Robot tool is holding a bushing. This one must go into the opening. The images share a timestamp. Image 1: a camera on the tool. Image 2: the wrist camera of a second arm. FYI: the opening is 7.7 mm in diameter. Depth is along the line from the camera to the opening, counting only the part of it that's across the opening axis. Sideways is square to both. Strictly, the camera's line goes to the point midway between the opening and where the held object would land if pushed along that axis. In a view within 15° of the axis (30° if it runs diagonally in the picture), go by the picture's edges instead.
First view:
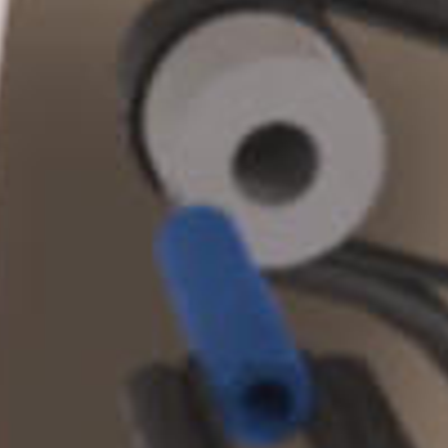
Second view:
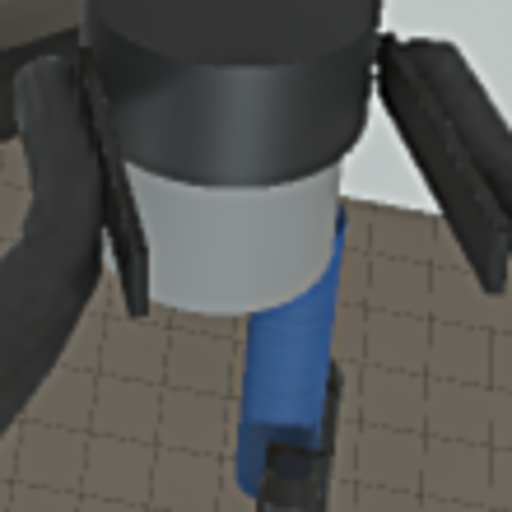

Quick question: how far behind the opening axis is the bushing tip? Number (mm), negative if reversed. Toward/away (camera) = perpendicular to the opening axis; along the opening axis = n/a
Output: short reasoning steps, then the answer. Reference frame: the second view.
The second view: tip at (302, 215), opening at (213, 235)
The first view: tip at (198, 243), opening at (275, 164)
Let g be the gap along the axis, d the offset away from the second view's camera, and s the offset to the right in the second view
s ≈ 6.9 mm
In the second view it looks -2.2 mm out along the axis: 0.77 g - 0.64 d + 0.02 s = -2.2
In the first view it looks -8.9 mm across the axis (right is positive): -0.79 d - 0.61 s = -8.9
Solving: g = 1.9 mm, d = 5.9 mm
Answer: 5.9
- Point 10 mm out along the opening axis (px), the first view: (299, 207)
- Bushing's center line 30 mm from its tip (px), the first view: (264, 399)
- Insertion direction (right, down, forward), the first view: [-0.09, -0.48, 0.87]
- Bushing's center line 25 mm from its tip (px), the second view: (278, 432)
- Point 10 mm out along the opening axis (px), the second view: (206, 328)
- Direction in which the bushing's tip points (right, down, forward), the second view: [0.00, -0.80, -0.60]
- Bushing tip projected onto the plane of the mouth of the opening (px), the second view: (304, 197)
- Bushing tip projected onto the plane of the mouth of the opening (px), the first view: (194, 235)
